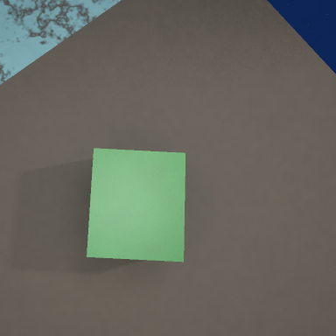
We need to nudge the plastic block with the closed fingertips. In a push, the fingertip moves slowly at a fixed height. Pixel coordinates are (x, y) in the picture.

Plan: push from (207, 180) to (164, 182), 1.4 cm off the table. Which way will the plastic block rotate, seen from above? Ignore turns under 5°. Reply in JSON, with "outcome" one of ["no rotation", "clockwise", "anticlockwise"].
{"outcome": "anticlockwise"}
